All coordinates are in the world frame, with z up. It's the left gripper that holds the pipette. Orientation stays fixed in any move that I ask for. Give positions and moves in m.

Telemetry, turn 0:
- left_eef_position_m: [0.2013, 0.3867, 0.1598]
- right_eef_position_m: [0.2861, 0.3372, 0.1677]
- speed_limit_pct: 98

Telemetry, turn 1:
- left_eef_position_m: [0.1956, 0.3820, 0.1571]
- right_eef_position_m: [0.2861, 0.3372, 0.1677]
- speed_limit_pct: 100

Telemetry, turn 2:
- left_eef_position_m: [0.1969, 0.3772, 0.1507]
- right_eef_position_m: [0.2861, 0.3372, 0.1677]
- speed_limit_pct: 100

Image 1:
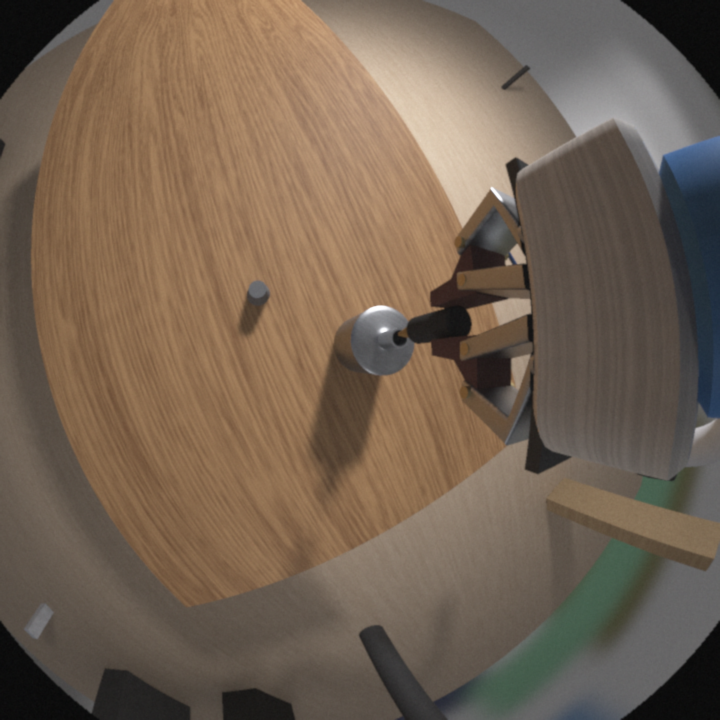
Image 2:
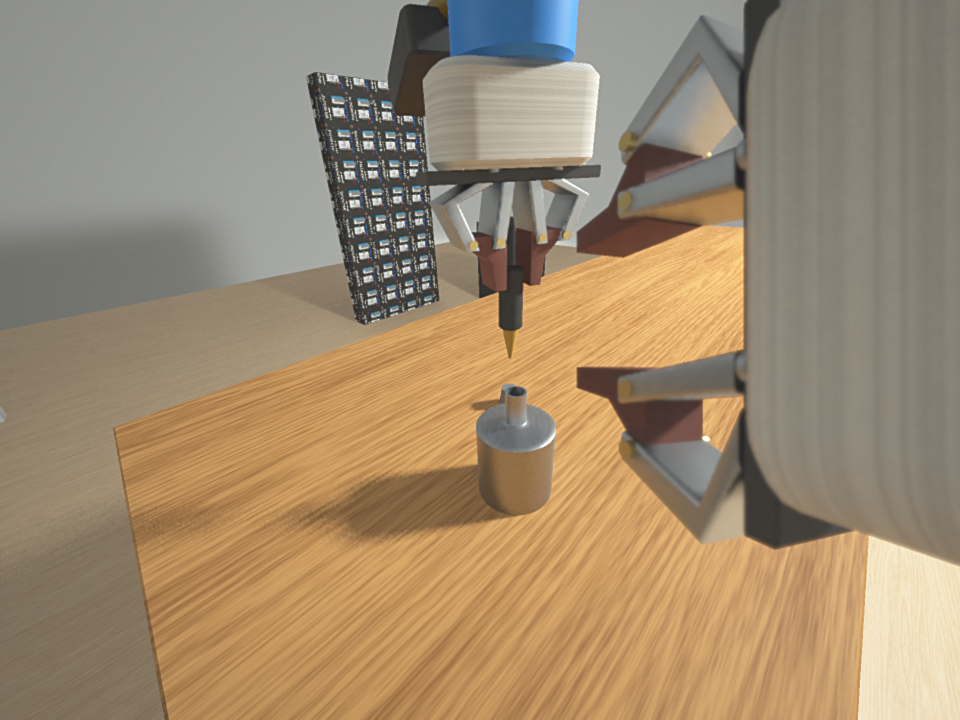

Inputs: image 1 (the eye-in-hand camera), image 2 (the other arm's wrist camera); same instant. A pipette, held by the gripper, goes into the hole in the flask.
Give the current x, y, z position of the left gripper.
[0.1969, 0.3772, 0.1507]
